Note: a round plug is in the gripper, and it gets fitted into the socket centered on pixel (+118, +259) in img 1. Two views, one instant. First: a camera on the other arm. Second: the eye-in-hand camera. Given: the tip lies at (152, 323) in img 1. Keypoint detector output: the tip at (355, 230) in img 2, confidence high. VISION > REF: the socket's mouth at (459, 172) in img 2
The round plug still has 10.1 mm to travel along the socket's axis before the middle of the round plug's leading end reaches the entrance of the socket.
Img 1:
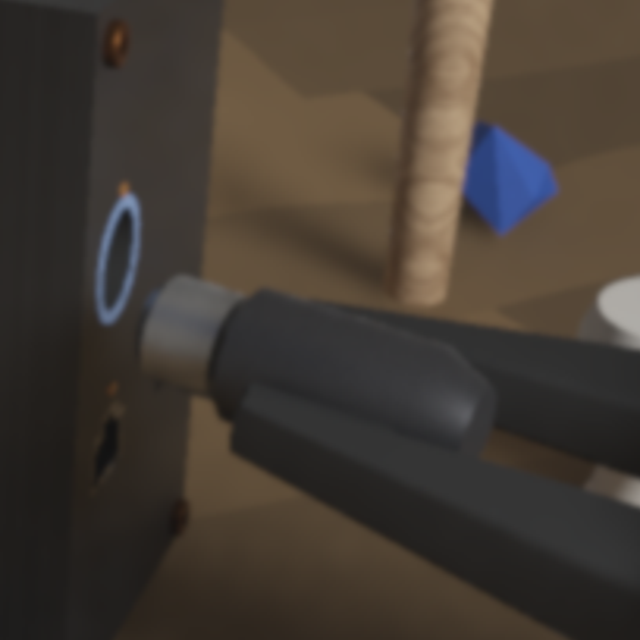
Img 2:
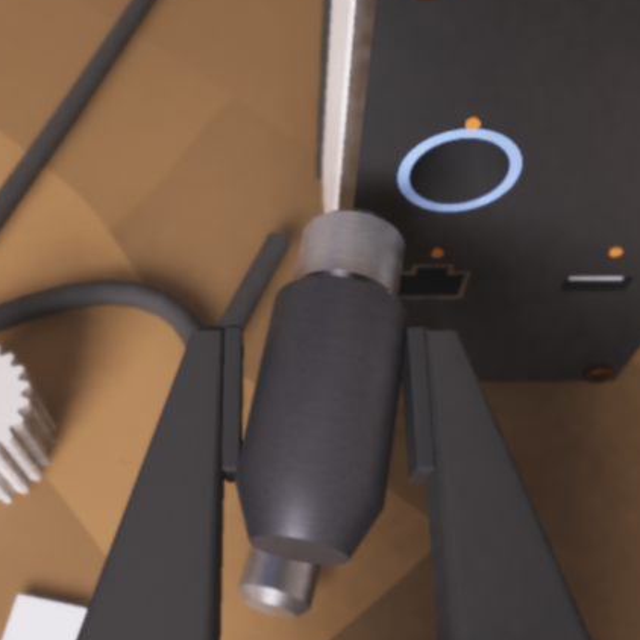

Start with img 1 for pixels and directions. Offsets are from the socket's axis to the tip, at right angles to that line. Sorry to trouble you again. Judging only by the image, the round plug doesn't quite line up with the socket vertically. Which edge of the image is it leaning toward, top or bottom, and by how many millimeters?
Bottom, 7.6 mm
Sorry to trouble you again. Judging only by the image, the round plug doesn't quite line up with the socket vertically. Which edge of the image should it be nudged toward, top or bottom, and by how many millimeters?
Top, 7.6 mm
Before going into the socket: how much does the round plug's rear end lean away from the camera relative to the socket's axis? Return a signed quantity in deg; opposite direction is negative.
-9
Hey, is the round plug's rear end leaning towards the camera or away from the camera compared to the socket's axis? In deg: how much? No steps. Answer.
9° towards
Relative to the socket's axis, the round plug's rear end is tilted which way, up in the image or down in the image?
Down
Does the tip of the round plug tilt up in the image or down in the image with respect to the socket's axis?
Up
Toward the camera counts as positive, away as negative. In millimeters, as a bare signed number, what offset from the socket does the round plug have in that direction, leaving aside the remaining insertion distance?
14.0
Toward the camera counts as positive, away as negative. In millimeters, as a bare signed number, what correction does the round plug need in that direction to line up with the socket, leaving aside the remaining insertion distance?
-14.0
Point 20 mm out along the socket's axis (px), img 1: (256, 285)
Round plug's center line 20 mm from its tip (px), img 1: (287, 368)
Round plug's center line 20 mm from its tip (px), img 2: (334, 351)
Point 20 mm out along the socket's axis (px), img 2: (475, 283)
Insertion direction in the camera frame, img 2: [0.00, -0.86, 0.50]
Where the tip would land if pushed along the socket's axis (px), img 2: (352, 176)
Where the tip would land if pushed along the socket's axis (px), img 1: (81, 309)
